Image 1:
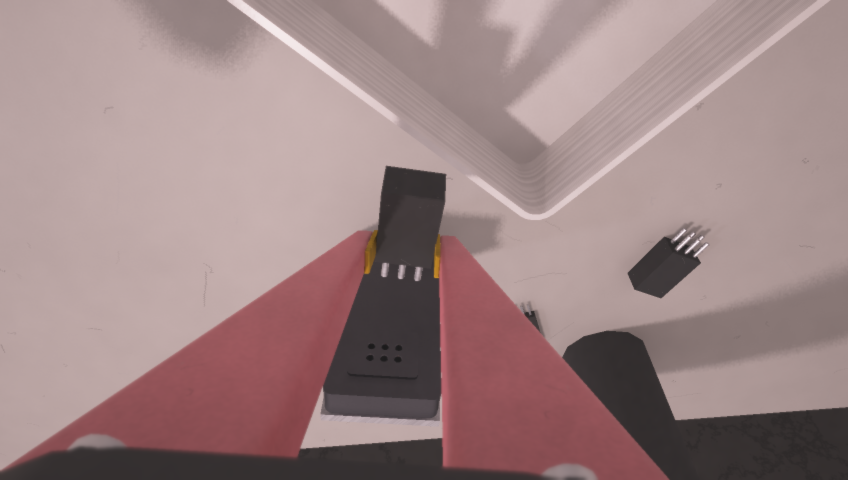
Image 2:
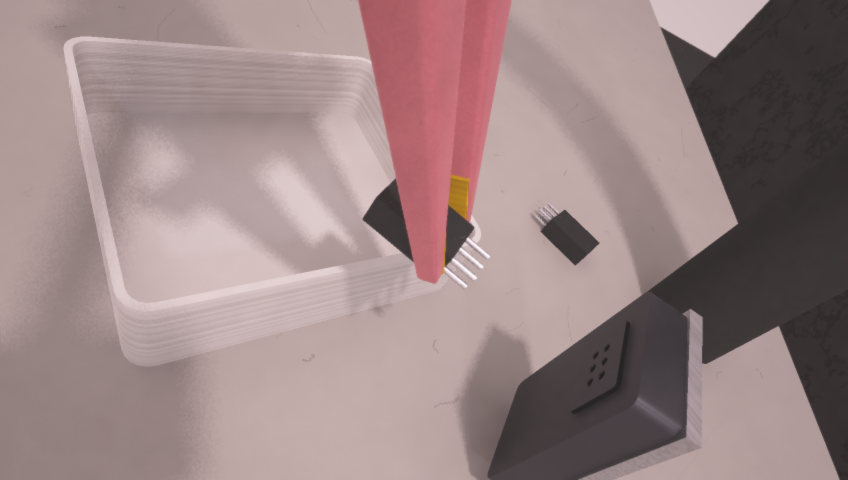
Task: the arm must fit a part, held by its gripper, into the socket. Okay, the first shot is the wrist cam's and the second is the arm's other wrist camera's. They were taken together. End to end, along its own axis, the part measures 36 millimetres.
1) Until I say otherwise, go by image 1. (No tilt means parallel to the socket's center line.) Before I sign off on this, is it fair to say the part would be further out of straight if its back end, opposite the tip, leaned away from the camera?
No
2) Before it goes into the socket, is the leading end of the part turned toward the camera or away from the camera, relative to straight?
away
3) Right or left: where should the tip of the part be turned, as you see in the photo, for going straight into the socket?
right
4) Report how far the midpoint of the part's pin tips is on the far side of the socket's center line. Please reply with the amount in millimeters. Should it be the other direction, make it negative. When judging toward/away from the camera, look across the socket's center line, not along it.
0
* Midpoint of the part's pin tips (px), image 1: (401, 270)
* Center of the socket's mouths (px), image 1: (384, 352)
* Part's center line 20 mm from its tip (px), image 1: (408, 225)
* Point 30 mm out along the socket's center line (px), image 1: (387, 298)
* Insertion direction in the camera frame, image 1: [-0.09, 0.75, 0.66]
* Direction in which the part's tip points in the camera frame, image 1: [-0.13, 0.68, 0.72]
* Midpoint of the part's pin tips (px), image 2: (477, 272)
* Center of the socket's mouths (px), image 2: (598, 364)
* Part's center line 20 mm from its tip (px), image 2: (424, 228)
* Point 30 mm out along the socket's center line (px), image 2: (510, 304)
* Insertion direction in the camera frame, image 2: [0.82, 0.57, -0.02]
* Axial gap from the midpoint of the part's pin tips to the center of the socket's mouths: 43 mm
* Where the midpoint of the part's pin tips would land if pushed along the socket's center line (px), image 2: (599, 355)
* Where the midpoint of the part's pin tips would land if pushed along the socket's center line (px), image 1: (394, 351)
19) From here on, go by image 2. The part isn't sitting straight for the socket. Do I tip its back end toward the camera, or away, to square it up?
Away
